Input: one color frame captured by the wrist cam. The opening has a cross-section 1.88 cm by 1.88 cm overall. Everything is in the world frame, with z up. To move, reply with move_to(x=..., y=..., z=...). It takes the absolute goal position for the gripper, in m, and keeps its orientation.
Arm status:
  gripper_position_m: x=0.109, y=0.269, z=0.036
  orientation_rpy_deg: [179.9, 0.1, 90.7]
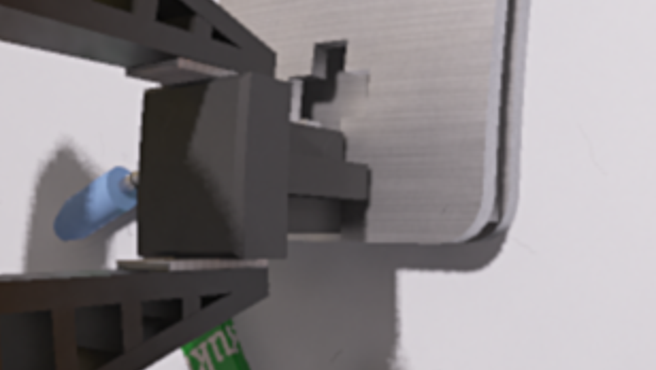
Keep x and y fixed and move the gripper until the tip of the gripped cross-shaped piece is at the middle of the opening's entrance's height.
move_to(x=0.109, y=0.269, z=0.035)
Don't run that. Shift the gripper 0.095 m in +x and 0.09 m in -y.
move_to(x=0.204, y=0.179, z=0.036)
